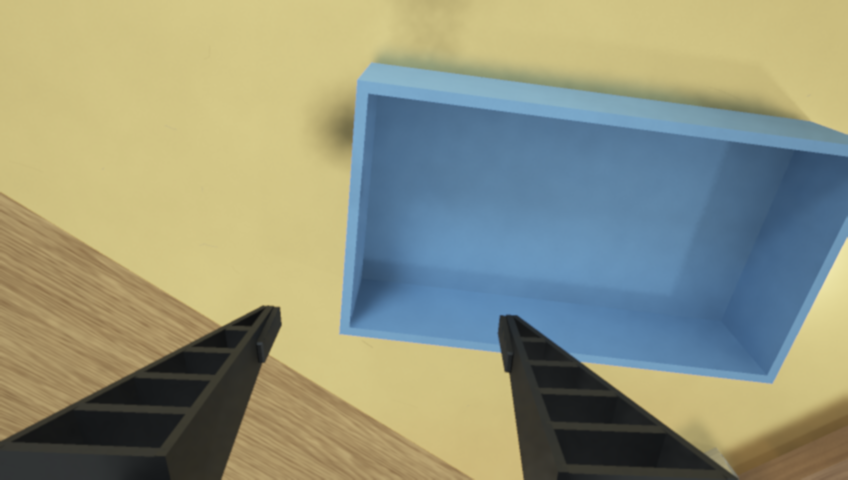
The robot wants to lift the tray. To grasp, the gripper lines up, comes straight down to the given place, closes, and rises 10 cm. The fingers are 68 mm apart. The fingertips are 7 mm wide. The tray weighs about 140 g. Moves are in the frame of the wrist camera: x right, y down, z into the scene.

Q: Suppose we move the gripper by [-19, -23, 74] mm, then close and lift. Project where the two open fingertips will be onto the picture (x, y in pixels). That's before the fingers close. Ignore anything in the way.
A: [283, 240] and [434, 246]

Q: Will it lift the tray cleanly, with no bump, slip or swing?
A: Yes

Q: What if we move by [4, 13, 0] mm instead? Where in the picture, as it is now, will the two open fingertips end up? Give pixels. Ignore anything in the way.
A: [295, 355] and [512, 363]

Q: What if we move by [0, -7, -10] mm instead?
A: [273, 297] and [502, 306]

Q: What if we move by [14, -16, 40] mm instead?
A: [345, 260] and [520, 267]

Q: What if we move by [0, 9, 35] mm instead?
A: [305, 326] and [485, 333]
